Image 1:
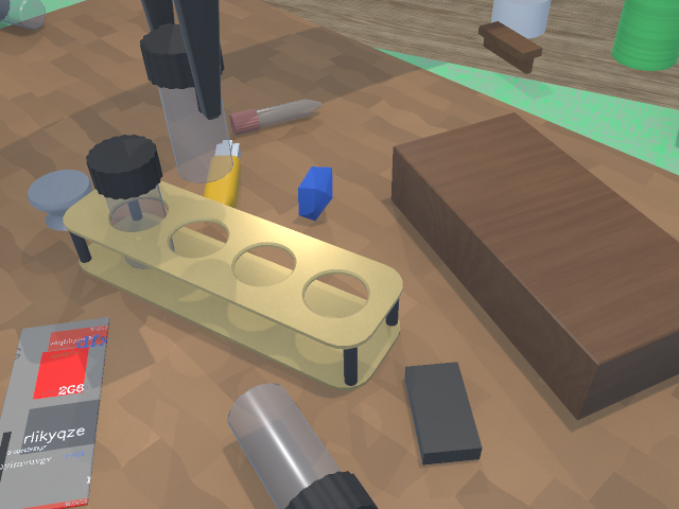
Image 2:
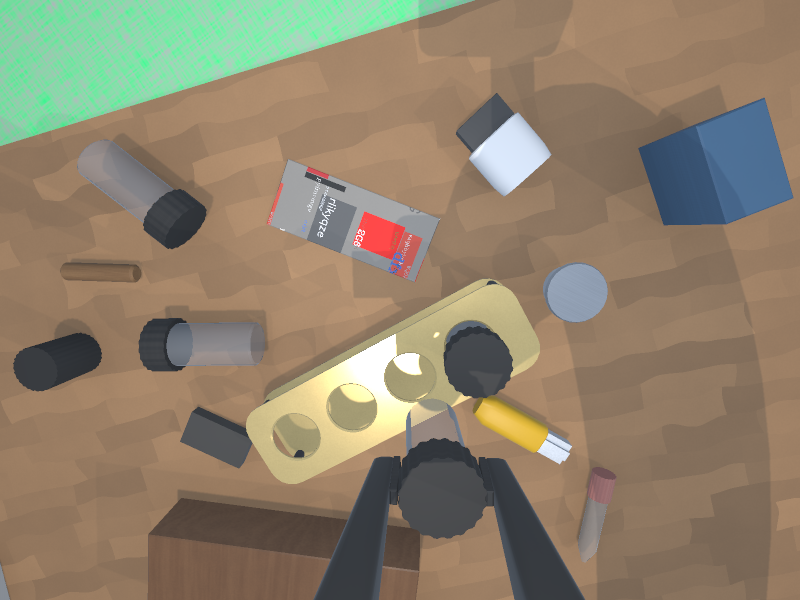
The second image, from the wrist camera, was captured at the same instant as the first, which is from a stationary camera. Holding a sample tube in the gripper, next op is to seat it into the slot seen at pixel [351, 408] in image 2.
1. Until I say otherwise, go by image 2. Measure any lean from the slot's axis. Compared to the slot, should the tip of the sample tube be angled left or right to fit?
Right.
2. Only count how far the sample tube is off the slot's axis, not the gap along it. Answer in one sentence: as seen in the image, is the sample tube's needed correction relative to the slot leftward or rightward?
Its needed correction is leftward.
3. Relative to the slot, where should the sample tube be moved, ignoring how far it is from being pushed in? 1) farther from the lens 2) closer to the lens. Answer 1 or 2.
1
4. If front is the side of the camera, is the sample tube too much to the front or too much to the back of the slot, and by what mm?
Too much to the front, 11.5 mm.
